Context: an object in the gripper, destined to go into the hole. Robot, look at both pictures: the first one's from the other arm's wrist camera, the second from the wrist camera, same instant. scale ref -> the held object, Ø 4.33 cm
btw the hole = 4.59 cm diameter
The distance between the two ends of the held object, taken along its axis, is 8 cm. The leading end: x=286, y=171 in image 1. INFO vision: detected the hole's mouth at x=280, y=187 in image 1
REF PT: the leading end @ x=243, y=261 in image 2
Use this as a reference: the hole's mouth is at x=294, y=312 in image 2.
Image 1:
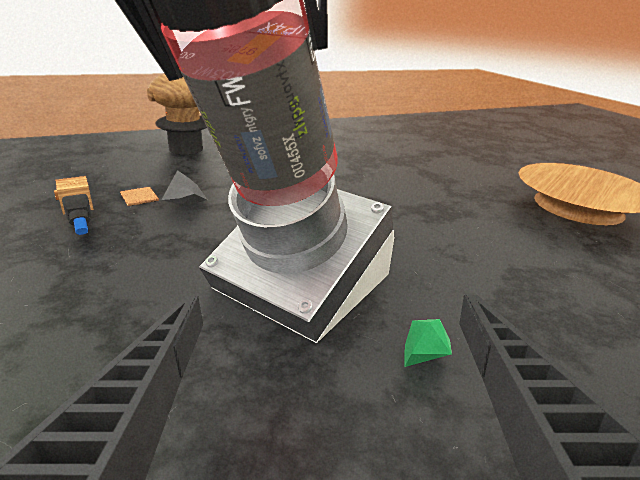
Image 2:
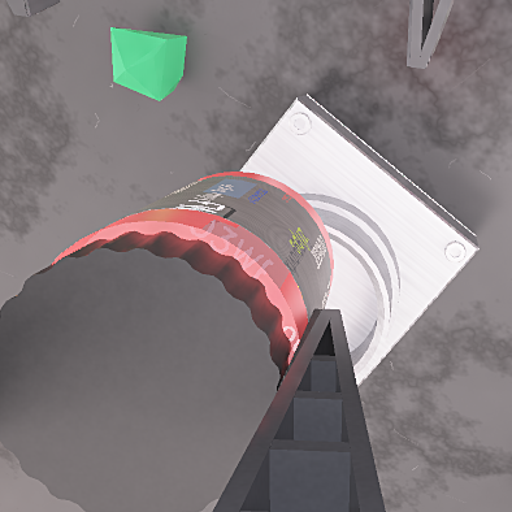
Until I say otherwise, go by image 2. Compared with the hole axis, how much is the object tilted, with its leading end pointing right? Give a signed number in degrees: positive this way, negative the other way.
-1.6
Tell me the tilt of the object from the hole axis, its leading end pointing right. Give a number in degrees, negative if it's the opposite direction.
-1.6
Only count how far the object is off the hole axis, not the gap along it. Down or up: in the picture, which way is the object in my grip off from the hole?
up
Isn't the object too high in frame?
Yes
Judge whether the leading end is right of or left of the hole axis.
Left
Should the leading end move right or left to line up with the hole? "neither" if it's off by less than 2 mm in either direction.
Right
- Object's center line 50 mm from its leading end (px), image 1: x=247, y=55
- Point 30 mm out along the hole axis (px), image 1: x=264, y=135
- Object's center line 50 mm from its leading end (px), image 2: x=189, y=325
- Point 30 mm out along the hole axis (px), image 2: x=274, y=350
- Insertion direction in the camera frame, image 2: [-0.01, -0.26, 0.97]
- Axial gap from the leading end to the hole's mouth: 24.9 mm
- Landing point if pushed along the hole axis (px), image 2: x=263, y=239
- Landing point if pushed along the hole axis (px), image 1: x=299, y=213
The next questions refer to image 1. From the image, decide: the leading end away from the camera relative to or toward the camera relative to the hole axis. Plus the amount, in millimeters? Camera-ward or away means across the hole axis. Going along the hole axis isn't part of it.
Toward, 21.5 mm
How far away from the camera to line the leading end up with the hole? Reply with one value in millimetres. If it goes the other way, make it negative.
21.5
